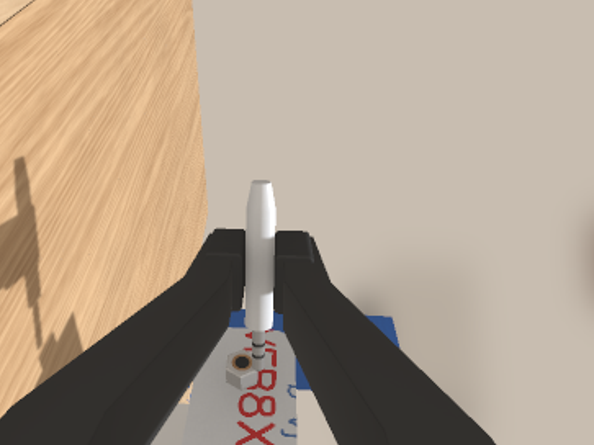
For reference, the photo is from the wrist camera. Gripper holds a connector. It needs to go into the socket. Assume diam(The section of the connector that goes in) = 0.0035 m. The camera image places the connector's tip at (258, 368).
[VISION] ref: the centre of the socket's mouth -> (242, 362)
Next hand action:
Tilt the connector's rear end 16° nearer to the camera, pivoting on its leading end. Shift the connector 4.5 mm to the left and 3.5 mm further from the camera. Then push it straight in.
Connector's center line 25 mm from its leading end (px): (259, 287)
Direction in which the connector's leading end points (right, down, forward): [0.00, 0.96, 0.26]
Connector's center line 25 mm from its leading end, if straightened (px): (258, 302)
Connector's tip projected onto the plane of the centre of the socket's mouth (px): (258, 372)
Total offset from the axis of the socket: 5.7 mm
